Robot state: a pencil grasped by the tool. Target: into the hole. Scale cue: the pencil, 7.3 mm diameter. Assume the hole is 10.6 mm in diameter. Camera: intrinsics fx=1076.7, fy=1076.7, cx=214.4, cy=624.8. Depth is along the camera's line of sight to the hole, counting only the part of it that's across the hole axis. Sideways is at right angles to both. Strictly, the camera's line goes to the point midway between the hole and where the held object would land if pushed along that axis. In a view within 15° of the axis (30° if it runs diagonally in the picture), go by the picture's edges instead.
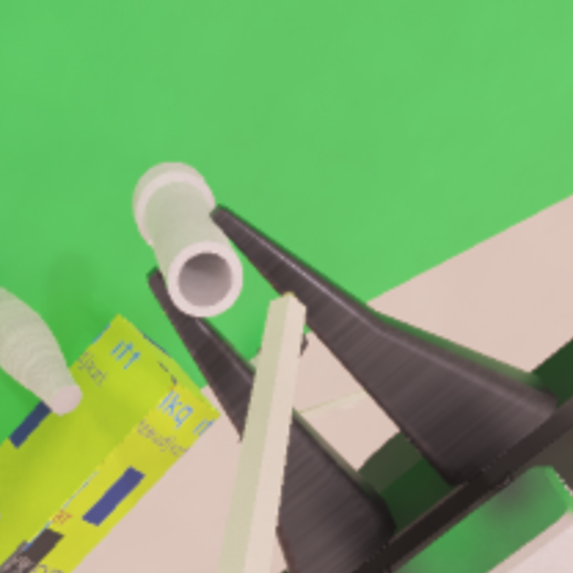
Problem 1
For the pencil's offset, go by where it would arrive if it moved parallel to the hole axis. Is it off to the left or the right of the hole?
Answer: right
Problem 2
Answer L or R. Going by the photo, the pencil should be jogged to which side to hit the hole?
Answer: L
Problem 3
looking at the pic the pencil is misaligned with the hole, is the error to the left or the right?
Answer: to the right
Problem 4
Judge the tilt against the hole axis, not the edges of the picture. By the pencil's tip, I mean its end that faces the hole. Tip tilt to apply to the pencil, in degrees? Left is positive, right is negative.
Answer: +15°
